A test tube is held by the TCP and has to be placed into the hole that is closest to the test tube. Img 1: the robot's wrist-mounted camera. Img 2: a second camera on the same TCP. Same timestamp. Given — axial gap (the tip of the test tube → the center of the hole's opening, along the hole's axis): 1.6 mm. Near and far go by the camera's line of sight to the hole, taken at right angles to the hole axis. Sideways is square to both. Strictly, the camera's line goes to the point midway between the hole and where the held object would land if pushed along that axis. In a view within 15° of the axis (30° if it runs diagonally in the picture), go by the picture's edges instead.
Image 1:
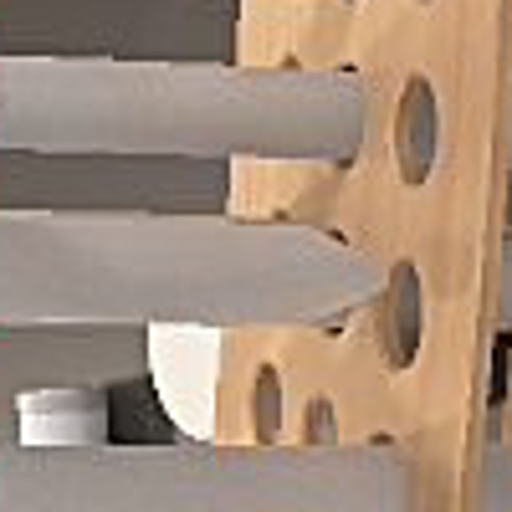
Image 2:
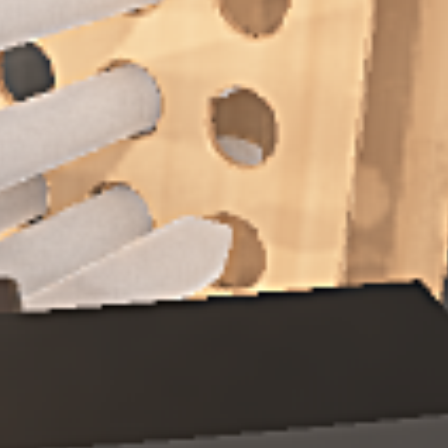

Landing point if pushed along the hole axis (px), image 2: [232, 229]
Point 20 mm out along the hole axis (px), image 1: [176, 311]
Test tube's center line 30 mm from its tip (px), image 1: [41, 270]
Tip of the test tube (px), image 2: [225, 232]
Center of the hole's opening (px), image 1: [397, 314]
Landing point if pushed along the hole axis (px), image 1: [402, 277]
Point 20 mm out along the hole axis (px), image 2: [138, 306]
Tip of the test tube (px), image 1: [385, 276]

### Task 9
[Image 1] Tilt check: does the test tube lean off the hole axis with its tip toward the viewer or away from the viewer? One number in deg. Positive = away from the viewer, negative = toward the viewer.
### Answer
0

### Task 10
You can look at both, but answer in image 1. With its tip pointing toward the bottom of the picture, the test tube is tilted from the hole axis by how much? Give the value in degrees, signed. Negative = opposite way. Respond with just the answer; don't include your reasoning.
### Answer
0

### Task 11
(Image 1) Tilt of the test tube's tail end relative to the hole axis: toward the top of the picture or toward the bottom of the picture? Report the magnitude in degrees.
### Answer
0°
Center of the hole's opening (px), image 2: [227, 253]
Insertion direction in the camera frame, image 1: [0.99, 0.02, 0.13]
